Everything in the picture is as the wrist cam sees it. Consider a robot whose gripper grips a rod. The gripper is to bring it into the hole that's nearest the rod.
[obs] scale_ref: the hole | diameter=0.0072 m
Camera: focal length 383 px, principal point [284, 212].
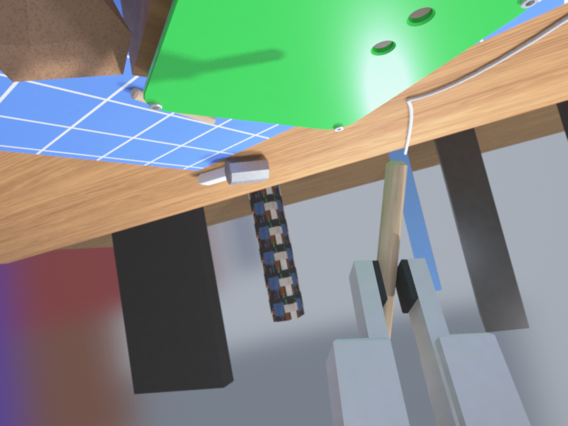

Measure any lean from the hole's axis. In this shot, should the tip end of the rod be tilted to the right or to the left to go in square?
It should be tilted to the left.
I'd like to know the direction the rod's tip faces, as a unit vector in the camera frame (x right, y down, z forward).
[0.07, -0.99, -0.08]
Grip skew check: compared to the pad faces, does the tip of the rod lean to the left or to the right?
Right
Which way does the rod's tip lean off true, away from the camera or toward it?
Toward
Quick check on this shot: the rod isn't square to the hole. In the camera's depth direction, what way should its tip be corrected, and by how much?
Away from the camera, 11°
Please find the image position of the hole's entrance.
[383, 48]
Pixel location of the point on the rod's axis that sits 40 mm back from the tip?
[385, 278]
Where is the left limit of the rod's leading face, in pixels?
[389, 161]
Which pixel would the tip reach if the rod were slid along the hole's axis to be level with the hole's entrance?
[377, 52]
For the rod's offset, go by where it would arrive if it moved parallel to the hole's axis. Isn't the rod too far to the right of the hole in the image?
No
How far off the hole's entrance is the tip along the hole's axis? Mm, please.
40.2 mm
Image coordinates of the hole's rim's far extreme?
[384, 53]
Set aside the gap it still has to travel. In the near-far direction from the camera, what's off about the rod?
It's too far from the camera.
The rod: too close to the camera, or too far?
Too far
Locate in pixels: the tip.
[396, 161]
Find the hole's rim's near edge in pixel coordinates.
[382, 42]
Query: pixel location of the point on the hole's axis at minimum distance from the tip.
[402, 158]
